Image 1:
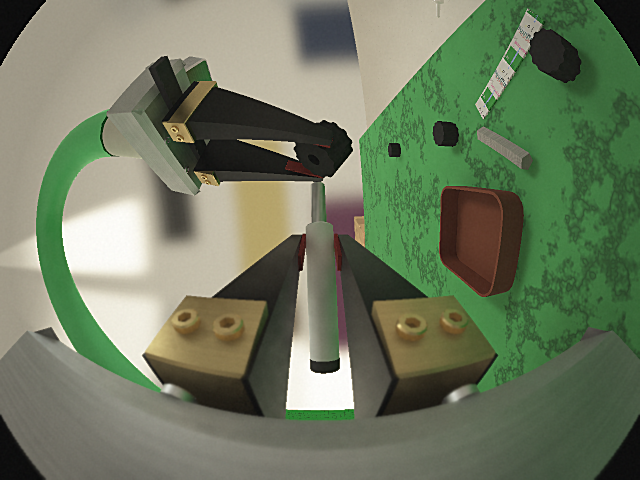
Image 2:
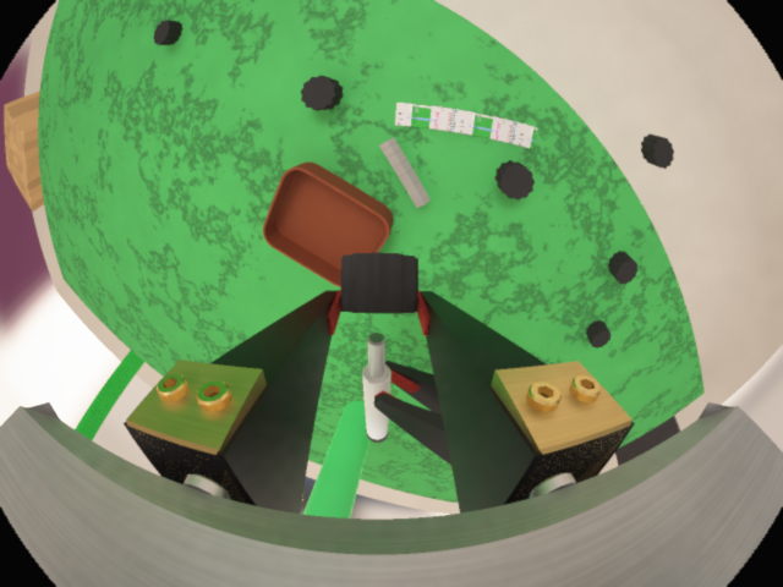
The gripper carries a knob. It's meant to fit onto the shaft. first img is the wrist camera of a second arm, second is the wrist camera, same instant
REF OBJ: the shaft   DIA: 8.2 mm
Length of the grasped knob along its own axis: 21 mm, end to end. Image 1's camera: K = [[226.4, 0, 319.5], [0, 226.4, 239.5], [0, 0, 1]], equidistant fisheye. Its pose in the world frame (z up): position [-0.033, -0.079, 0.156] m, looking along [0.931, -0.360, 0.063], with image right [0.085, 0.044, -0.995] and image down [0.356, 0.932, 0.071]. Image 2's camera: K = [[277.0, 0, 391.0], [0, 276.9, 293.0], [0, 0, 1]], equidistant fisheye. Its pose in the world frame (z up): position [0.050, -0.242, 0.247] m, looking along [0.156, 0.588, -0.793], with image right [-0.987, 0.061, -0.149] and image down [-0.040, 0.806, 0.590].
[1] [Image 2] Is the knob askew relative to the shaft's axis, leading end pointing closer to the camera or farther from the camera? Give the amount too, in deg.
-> Closer, 37°
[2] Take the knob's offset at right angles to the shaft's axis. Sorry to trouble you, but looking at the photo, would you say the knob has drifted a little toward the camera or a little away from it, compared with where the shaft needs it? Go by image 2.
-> toward
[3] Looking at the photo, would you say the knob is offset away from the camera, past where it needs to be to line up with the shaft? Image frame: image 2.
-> No
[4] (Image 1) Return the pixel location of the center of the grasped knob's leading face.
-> (313, 159)
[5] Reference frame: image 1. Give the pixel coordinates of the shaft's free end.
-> (317, 184)
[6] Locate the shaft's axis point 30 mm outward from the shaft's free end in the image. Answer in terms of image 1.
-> (315, 144)
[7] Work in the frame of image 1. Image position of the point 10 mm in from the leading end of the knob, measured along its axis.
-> (322, 149)
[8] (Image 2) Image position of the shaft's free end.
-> (376, 337)
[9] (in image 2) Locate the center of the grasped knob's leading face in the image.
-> (378, 311)
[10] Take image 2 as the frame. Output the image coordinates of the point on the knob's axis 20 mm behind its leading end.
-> (379, 261)
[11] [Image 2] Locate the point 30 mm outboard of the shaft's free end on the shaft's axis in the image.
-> (376, 281)
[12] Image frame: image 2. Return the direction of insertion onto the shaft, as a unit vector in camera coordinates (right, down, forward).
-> [-0.04, 0.81, 0.59]
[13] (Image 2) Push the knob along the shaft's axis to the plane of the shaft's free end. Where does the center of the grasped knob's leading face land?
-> (378, 340)
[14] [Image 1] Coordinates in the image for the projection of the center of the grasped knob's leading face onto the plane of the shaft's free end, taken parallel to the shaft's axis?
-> (314, 183)
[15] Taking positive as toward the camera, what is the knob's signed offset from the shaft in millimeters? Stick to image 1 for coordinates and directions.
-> +1 mm
